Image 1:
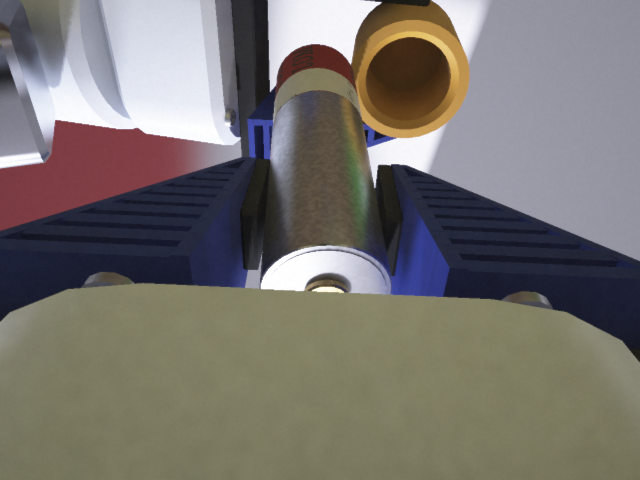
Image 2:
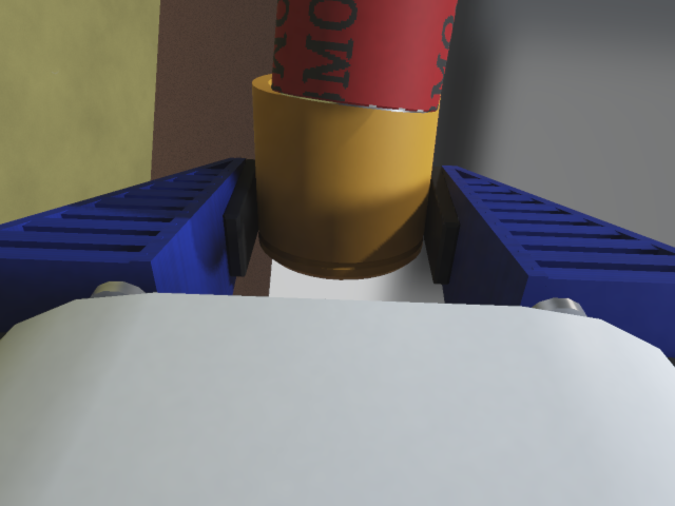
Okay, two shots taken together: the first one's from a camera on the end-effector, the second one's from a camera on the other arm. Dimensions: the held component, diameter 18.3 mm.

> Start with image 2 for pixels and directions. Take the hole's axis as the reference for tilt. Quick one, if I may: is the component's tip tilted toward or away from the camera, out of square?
Toward
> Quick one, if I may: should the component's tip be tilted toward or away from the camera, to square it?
Away
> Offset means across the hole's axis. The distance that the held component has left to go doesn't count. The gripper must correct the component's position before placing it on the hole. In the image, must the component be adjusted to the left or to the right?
To the left
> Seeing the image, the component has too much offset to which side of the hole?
The right
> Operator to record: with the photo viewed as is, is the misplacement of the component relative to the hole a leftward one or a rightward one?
Rightward
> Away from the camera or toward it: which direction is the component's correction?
Away from the camera.
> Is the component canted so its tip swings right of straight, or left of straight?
Left
